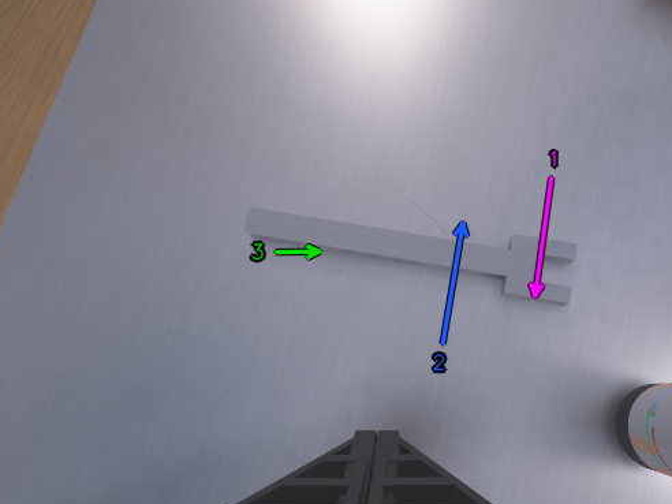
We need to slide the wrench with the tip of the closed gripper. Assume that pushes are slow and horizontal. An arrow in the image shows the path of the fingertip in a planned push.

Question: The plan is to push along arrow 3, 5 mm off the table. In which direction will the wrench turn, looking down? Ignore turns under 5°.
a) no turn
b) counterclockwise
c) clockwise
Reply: a
